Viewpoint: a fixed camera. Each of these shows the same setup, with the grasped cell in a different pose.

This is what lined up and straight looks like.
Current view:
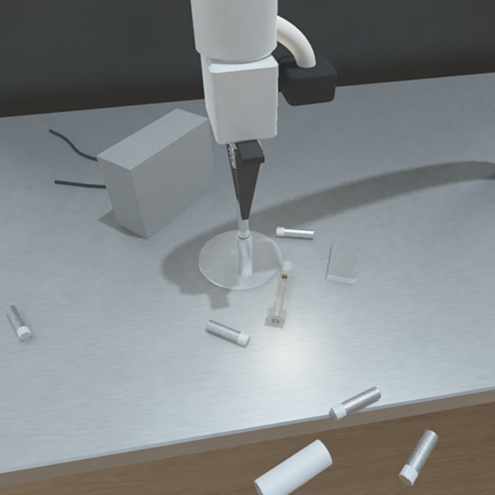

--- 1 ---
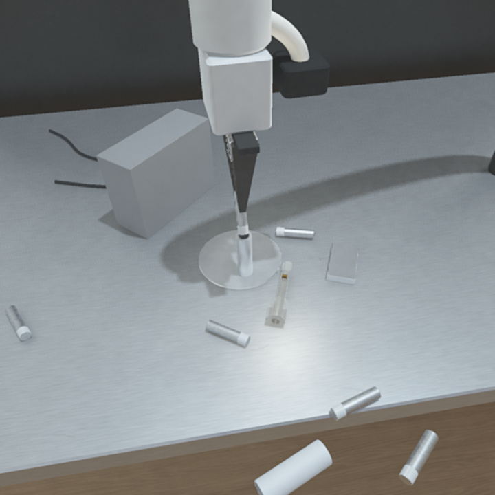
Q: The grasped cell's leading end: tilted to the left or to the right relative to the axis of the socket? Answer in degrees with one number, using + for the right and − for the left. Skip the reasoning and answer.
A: 5
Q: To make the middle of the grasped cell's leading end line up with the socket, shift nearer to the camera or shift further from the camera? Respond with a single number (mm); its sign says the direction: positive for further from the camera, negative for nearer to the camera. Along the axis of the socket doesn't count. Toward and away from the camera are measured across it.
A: 0.2
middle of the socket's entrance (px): (243, 235)
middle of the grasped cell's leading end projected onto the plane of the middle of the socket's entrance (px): (243, 235)
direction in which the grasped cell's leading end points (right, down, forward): [0.12, 0.95, 0.29]

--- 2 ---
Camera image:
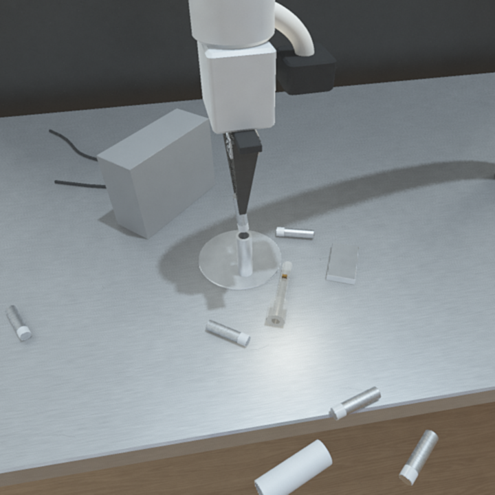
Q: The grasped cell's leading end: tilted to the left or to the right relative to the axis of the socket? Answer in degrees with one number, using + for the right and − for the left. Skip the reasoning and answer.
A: 5
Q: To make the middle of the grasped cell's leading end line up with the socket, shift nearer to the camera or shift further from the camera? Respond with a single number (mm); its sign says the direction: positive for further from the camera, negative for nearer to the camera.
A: 0.1
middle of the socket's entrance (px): (243, 235)
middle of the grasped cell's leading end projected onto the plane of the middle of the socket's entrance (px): (243, 235)
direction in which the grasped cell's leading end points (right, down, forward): [0.11, 0.67, 0.74]

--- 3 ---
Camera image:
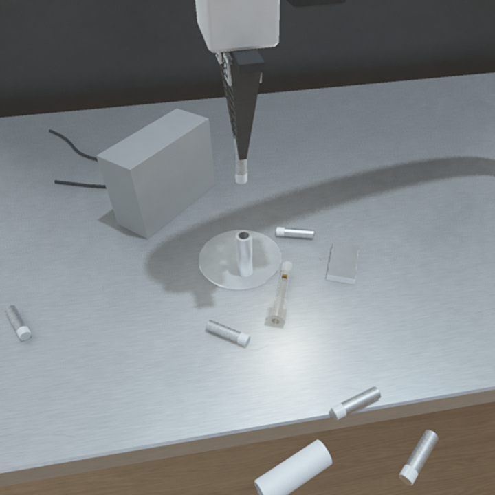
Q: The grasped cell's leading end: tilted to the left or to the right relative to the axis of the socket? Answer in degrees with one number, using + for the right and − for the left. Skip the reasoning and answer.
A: 0
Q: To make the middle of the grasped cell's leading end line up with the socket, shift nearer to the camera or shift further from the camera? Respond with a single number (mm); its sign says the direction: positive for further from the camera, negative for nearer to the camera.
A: -0.1
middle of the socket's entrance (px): (243, 235)
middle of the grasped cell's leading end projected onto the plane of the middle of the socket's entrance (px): (243, 235)
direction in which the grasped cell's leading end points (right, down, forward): [0.02, 0.71, 0.70]

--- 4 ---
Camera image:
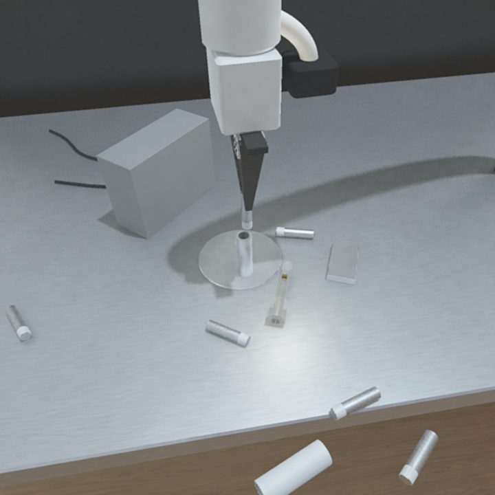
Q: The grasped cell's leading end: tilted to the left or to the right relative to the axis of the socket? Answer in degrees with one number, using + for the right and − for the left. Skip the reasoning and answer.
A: 0
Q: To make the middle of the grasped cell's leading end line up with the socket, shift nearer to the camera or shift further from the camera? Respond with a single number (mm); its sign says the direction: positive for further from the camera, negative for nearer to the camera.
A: -13.4
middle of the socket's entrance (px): (243, 235)
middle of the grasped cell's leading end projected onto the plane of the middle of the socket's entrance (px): (247, 226)
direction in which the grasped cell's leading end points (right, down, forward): [0.02, 0.72, 0.70]

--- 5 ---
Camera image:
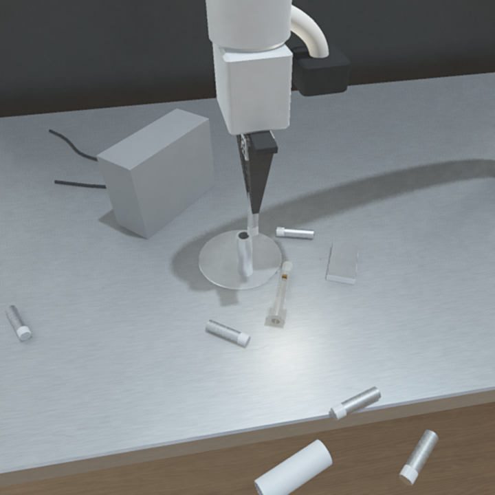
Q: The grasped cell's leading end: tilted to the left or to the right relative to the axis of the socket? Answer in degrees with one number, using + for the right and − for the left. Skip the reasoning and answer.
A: -3
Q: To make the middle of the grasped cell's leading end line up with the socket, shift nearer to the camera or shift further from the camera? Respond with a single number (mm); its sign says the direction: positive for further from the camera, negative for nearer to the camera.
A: 6.4
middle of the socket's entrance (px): (243, 235)
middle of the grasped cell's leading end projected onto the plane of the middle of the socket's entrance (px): (252, 239)
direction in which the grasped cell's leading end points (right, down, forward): [-0.01, 0.89, 0.46]

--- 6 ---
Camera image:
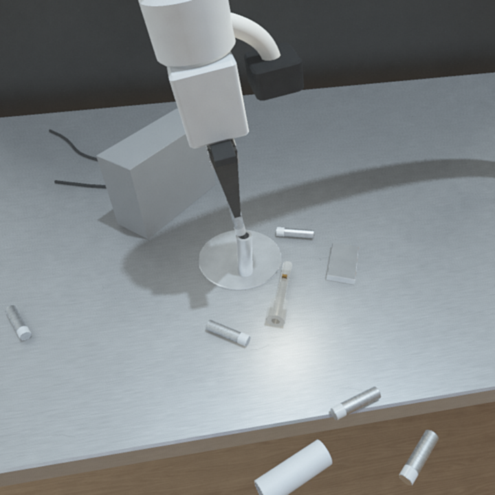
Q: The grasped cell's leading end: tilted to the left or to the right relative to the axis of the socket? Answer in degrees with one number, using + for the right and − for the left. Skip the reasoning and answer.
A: 9
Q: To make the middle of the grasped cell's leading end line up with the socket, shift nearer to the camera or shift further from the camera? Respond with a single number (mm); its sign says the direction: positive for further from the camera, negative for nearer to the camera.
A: -3.3
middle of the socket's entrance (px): (243, 235)
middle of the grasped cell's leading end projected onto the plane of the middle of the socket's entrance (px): (240, 233)
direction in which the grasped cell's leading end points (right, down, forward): [0.18, 0.71, 0.68]

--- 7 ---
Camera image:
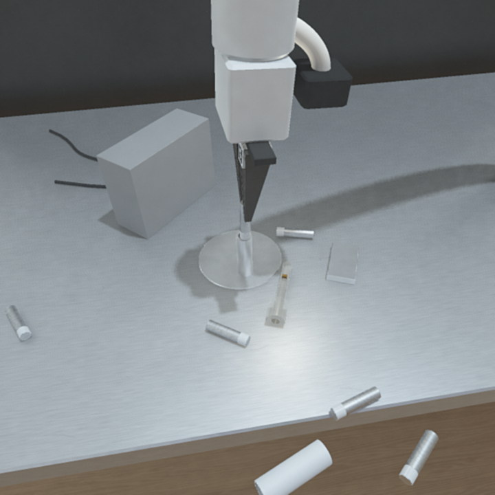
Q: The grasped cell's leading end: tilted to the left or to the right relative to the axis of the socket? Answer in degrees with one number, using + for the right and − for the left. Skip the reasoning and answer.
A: -3
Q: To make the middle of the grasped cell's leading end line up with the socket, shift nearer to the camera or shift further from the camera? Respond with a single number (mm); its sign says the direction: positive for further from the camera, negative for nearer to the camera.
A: 4.7
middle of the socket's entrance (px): (243, 235)
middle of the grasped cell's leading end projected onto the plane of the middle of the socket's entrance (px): (245, 238)
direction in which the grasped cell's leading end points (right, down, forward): [-0.02, 0.70, 0.71]
